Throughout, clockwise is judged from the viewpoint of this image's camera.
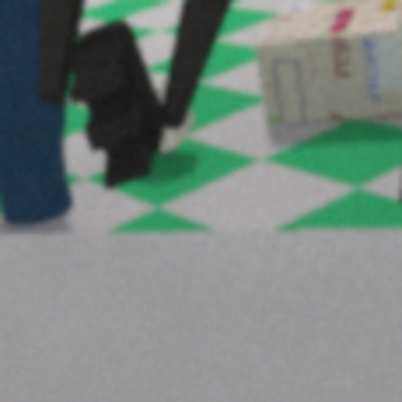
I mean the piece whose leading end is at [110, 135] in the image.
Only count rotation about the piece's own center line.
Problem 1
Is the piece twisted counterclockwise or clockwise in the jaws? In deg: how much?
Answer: 31 degrees counterclockwise
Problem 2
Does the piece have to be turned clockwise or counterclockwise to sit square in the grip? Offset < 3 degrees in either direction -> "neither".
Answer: Clockwise
